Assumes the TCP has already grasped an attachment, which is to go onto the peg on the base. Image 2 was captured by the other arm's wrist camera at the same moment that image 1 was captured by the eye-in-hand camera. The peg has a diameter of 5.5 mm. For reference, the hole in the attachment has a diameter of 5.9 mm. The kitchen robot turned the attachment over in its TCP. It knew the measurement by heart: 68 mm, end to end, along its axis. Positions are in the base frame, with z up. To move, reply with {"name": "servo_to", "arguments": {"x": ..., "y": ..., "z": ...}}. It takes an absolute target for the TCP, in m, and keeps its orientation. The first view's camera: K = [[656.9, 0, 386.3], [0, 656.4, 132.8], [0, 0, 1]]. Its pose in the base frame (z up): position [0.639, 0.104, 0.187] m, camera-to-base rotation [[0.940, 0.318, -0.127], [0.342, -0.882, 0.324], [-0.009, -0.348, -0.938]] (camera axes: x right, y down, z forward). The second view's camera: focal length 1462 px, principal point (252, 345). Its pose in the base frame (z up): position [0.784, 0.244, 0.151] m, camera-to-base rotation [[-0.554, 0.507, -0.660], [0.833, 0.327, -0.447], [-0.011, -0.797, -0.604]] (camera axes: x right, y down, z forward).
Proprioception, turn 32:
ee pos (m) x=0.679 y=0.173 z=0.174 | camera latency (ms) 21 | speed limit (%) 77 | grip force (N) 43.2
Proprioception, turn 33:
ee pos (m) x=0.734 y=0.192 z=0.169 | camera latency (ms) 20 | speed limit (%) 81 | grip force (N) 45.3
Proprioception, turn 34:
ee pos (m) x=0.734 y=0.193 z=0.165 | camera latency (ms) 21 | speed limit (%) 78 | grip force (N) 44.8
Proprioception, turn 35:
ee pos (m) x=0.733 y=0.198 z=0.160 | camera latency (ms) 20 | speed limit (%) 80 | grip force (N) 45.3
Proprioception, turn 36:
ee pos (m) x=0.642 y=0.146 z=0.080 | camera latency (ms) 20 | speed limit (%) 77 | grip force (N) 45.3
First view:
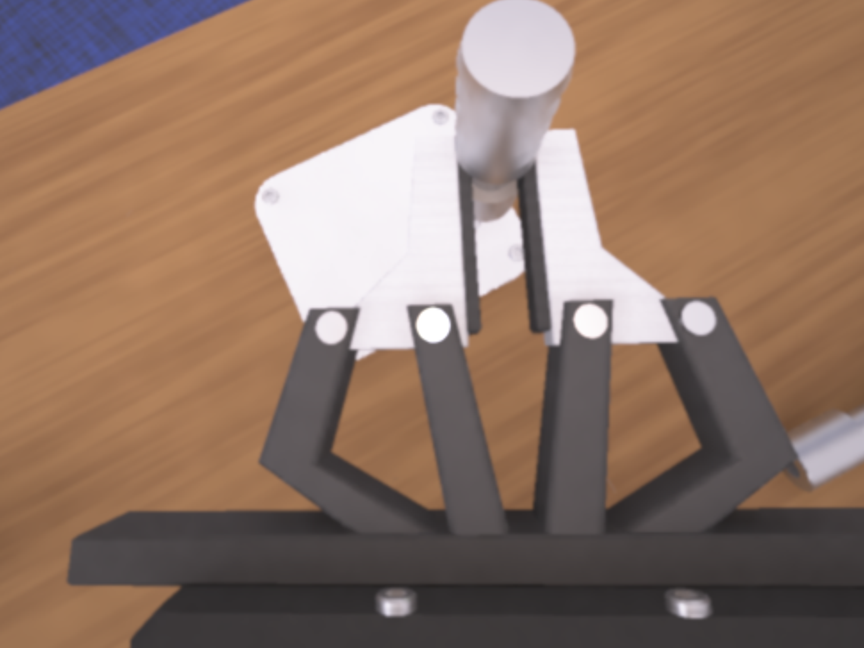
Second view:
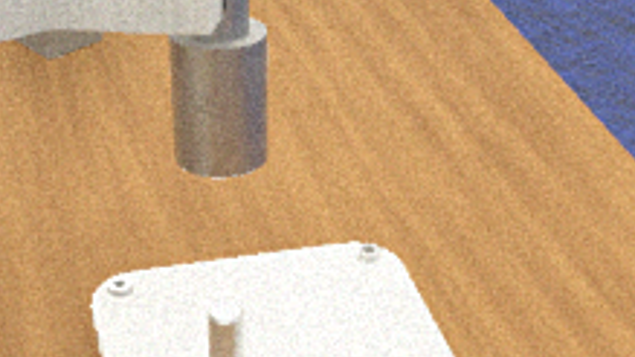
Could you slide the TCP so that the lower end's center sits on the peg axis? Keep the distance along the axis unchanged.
{"name": "servo_to", "arguments": {"x": 0.642, "y": 0.146, "z": 0.080}}
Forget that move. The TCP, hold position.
{"name": "servo_to", "arguments": {"x": 0.642, "y": 0.146, "z": 0.080}}
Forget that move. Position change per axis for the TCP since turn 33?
x=-0.092 y=-0.046 z=-0.089
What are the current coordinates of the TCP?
x=0.642 y=0.146 z=0.080
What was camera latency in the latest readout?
20 ms
